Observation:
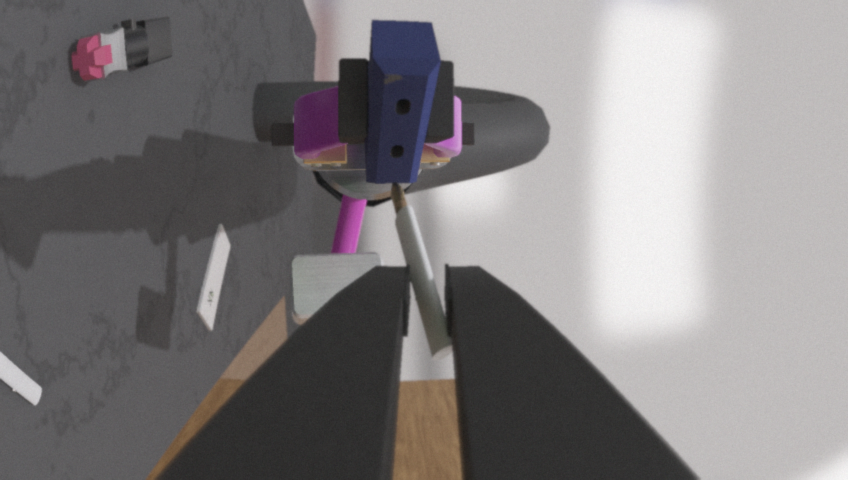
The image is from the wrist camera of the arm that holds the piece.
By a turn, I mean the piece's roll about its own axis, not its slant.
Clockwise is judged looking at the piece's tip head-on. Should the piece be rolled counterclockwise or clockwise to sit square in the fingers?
clockwise
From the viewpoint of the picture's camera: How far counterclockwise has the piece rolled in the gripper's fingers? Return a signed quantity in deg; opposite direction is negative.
-12
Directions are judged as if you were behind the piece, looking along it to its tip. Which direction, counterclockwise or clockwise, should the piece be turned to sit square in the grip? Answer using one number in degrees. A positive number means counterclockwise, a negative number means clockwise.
12
